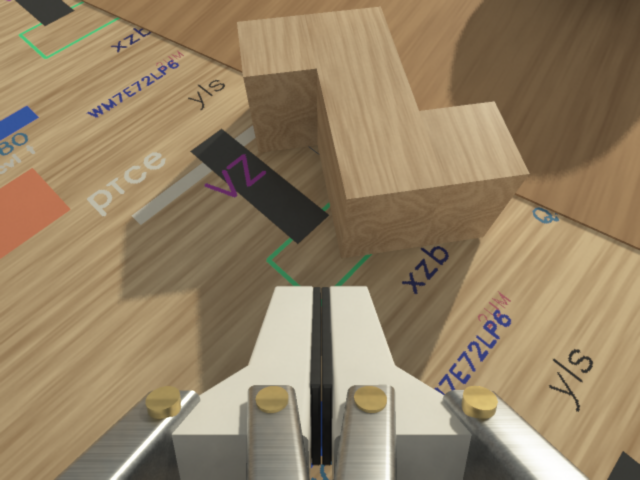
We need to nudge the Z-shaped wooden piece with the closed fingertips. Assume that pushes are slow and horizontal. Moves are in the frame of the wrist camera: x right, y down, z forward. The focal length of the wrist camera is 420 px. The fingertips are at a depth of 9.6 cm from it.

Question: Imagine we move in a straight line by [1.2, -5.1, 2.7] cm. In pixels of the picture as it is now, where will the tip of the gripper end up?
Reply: [360, 127]

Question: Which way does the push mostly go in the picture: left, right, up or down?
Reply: up

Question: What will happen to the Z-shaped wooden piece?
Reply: It slides along with almost no turn.
